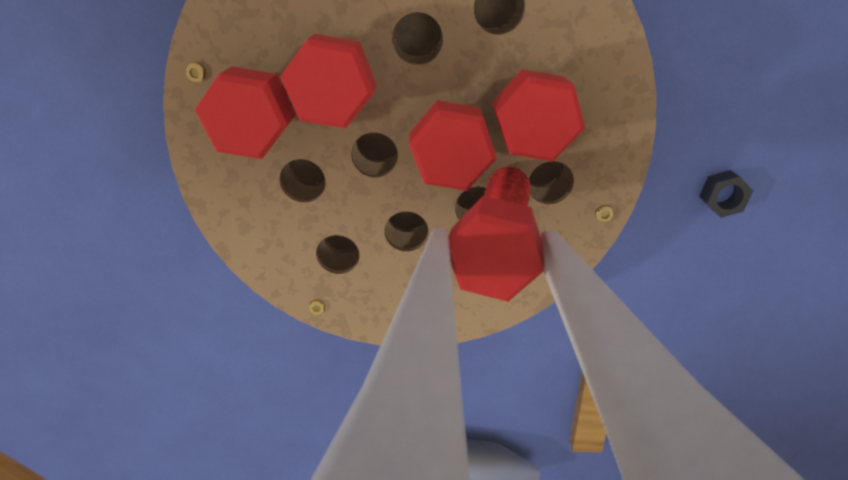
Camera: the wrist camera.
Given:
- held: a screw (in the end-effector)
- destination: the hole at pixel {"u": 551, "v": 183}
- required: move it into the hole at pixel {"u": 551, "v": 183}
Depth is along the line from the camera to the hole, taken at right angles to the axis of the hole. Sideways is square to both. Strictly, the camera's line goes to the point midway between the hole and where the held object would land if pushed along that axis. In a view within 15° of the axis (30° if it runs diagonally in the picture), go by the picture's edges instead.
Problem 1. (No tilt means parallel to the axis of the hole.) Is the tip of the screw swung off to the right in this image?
Yes.
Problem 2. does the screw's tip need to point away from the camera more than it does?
no
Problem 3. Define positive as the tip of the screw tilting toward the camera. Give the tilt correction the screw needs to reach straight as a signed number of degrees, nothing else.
5.8
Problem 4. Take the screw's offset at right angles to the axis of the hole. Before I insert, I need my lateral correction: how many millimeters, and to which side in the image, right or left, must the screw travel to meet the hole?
10.7 mm, right
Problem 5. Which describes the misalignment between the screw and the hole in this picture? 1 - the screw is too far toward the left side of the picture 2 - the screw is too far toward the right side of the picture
1
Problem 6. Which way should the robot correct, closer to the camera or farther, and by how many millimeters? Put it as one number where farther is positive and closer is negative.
+5.8 mm
